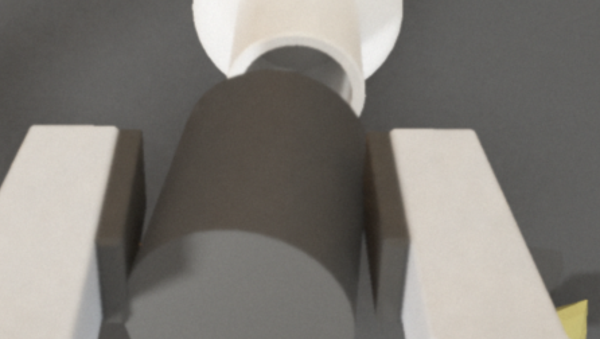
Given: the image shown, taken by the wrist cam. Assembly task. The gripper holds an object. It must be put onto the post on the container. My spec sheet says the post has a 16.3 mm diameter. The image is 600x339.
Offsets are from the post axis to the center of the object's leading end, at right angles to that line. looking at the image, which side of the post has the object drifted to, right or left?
left
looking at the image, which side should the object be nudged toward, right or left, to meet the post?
right
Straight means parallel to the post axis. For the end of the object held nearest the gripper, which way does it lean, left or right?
left
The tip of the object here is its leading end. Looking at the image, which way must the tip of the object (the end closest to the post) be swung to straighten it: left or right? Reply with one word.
left
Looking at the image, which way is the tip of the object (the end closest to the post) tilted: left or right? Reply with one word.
right
